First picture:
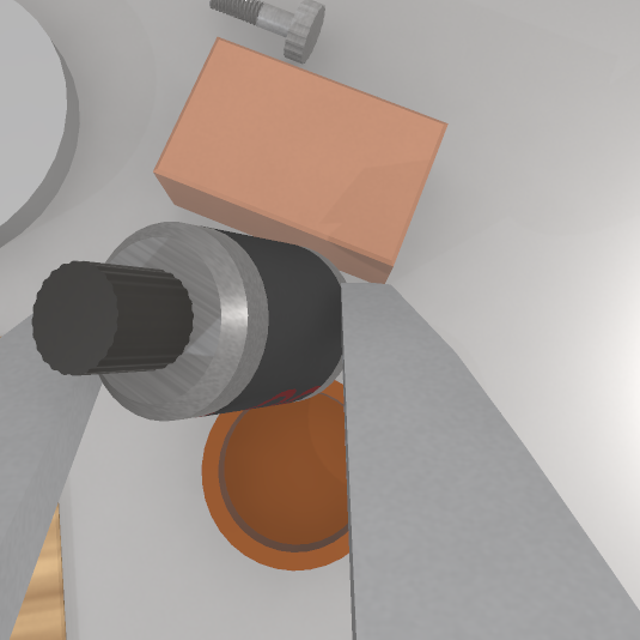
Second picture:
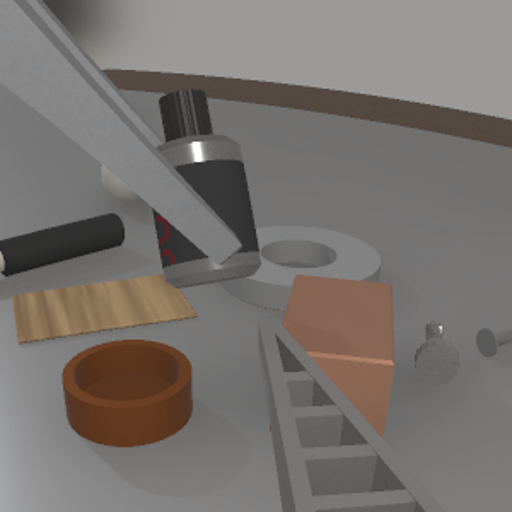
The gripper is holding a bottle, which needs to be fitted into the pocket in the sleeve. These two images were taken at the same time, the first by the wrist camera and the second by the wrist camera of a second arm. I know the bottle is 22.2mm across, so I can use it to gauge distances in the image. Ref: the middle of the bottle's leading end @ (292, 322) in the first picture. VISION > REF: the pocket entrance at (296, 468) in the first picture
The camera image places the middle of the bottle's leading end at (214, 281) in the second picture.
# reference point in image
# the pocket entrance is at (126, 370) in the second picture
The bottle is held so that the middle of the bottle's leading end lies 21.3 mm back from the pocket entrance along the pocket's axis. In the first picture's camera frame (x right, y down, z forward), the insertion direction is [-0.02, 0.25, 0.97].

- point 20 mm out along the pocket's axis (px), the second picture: (121, 294)
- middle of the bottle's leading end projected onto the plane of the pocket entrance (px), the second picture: (214, 362)
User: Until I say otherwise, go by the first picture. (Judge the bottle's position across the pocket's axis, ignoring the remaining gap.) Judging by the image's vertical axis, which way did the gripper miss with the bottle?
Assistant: Up
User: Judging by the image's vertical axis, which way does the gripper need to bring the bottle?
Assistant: Down
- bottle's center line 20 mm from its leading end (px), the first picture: (213, 320)
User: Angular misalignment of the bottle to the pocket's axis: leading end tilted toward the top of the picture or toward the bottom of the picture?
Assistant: up
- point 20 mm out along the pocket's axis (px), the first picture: (293, 476)
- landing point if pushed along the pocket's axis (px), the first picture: (295, 337)
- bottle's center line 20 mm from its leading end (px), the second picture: (199, 195)
